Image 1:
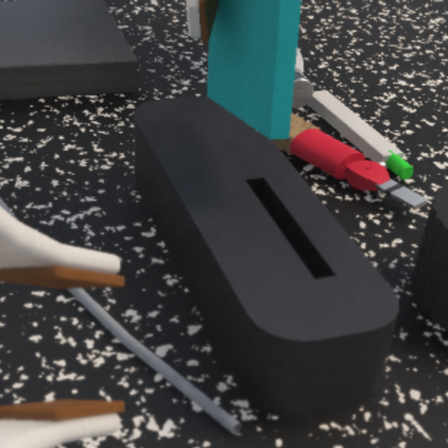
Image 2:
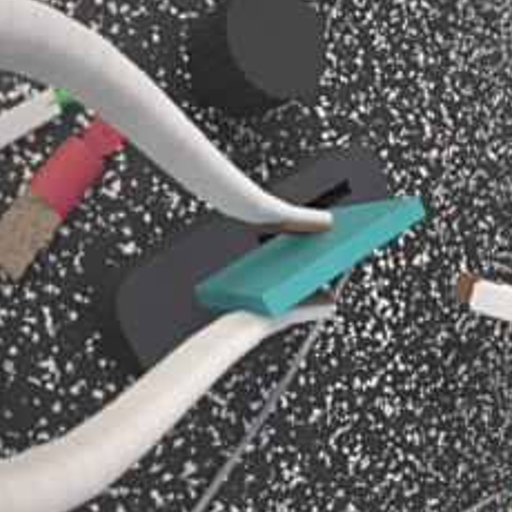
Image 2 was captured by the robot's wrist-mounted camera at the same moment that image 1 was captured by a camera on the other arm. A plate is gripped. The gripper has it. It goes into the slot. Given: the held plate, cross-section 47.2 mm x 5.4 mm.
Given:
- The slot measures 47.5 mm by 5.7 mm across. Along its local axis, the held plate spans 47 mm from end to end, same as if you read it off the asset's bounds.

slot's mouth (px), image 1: [287, 224]
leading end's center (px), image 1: [244, 116]
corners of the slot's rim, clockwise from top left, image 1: [244, 179], [263, 177], [336, 275], [314, 279]
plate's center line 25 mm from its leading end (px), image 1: [250, 18]
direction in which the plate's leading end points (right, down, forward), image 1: [-0.06, 0.87, 0.49]
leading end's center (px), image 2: [263, 255]
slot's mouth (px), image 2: [307, 211]
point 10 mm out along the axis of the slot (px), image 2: [326, 208]
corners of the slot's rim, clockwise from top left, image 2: [255, 235], [346, 178], [352, 192], [262, 250]
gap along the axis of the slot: 13.9 mm
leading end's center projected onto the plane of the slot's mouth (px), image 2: [237, 258]
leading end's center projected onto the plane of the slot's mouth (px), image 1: [240, 162]
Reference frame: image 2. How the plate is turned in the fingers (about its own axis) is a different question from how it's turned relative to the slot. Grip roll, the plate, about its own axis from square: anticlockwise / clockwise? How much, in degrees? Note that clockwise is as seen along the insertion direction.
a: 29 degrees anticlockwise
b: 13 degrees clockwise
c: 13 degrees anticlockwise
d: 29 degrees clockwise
a
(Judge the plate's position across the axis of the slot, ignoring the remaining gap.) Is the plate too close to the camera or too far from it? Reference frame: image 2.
Too close
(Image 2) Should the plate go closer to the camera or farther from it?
Farther
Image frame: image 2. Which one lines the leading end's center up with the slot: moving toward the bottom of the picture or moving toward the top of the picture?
up
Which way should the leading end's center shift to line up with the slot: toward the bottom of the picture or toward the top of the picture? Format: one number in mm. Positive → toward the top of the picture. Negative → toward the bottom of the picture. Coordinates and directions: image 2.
+11.5
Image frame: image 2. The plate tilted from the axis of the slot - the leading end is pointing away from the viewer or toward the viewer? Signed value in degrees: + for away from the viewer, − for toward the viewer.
+12
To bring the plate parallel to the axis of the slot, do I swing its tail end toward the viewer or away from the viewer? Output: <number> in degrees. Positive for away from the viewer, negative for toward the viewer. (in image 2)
+12
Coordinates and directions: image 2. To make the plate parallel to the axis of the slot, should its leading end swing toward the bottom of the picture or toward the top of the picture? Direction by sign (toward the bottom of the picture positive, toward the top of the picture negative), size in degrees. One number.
+1
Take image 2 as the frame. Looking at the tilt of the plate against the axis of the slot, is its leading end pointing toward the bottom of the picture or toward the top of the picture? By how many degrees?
up, 1 degree
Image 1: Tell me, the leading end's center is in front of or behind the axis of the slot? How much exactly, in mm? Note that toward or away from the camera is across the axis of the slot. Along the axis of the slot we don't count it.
behind, 30.2 mm
